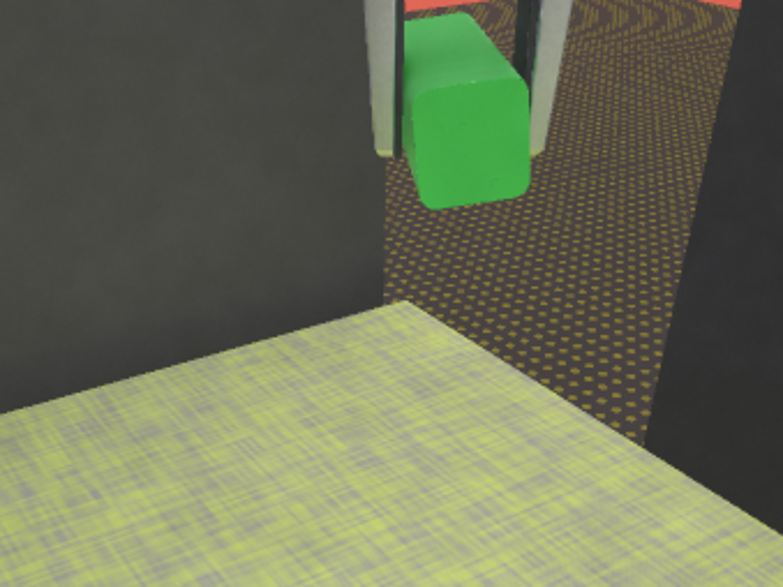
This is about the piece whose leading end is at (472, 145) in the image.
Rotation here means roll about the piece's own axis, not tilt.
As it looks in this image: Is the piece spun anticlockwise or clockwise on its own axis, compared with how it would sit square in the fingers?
Anticlockwise
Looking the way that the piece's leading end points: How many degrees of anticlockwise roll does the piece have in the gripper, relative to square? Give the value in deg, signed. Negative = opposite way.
-7
